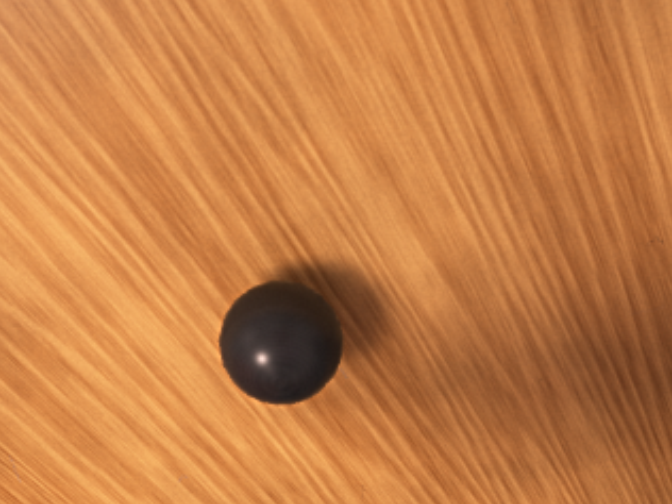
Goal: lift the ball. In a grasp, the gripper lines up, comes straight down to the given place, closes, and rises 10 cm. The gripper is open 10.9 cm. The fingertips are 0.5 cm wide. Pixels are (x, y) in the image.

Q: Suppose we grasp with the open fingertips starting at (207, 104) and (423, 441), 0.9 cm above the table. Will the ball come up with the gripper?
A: No.
